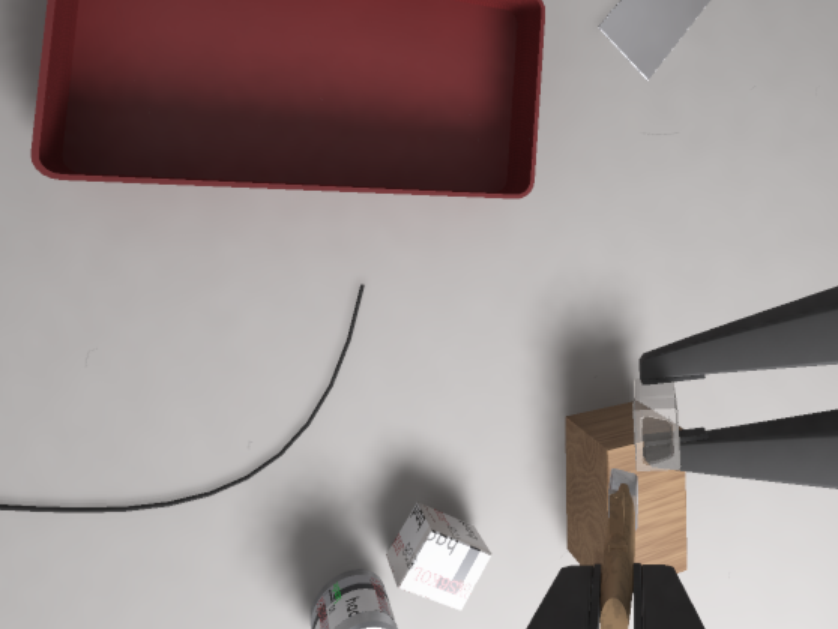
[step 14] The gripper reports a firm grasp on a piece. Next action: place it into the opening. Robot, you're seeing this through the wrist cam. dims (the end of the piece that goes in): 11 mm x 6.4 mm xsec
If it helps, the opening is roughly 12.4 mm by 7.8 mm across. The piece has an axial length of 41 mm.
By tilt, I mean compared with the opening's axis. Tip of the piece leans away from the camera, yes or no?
No
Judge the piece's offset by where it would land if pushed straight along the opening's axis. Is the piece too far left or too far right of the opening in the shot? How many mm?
Left, 8.1 mm
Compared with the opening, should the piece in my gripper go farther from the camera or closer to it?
It should go closer to the camera.
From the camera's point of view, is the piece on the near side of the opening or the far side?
The far side.
